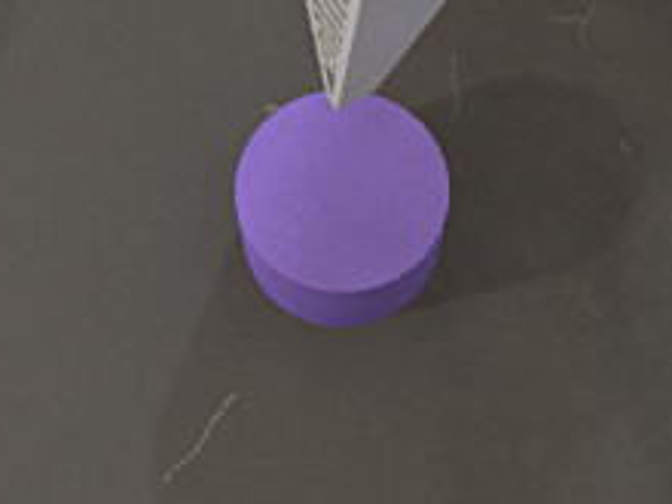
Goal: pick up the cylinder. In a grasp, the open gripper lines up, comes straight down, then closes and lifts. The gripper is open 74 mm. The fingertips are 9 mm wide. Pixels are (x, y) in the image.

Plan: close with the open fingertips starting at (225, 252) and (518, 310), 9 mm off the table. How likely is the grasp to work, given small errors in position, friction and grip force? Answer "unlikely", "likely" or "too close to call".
too close to call
